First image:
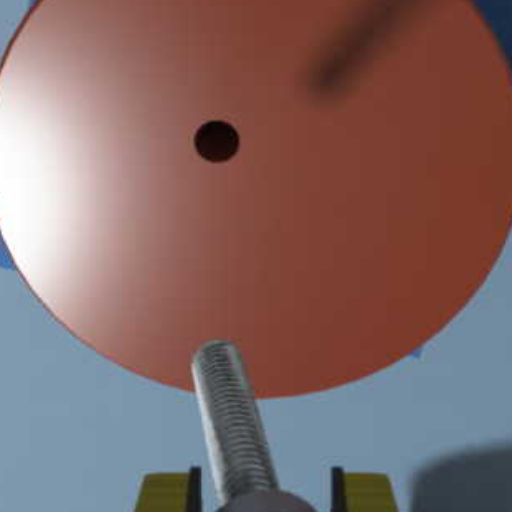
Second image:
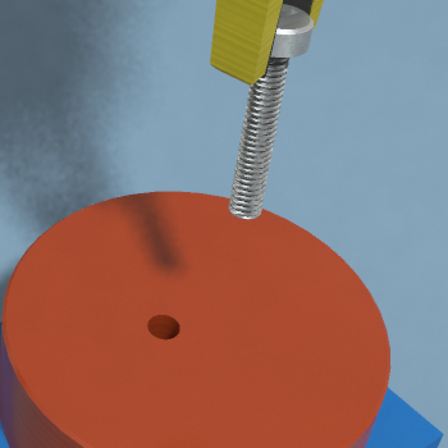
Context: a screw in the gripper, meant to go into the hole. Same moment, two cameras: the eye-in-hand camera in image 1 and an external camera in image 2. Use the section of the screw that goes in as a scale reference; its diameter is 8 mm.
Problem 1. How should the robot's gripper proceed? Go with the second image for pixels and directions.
Swing the screw's rear end 10.5° closer to the camera, pivoting on its tip. Shift the screw 14.0 mm left and 4.2 mm farther from the camera. Then push it straight in.
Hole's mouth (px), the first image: (216, 141)
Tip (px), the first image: (217, 361)
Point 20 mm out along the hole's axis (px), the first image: (212, 185)
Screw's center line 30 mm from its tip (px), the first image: (244, 473)
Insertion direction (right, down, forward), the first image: [0.00, -0.28, 0.96]
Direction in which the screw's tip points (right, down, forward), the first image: [-0.15, -0.18, 0.97]
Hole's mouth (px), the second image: (163, 327)
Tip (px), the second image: (244, 211)
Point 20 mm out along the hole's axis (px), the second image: (173, 276)
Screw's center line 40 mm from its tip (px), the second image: (270, 63)
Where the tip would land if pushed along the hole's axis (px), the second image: (213, 349)
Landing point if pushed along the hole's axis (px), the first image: (227, 210)
